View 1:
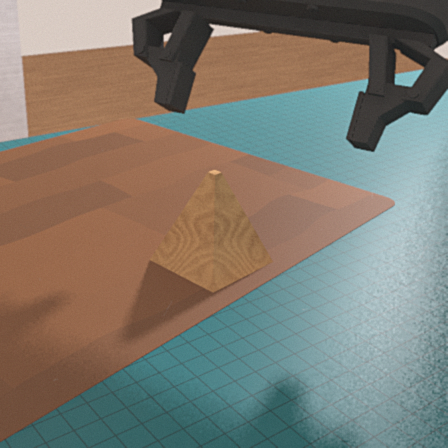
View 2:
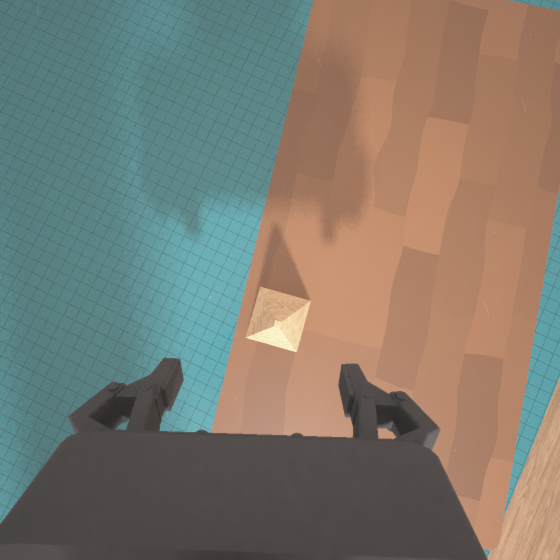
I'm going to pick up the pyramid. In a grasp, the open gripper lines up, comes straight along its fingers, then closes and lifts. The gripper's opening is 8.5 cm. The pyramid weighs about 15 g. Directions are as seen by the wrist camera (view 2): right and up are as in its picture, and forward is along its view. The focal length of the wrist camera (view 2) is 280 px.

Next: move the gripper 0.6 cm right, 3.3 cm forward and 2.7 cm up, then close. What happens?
It's held firmly, and lifts cleanly.
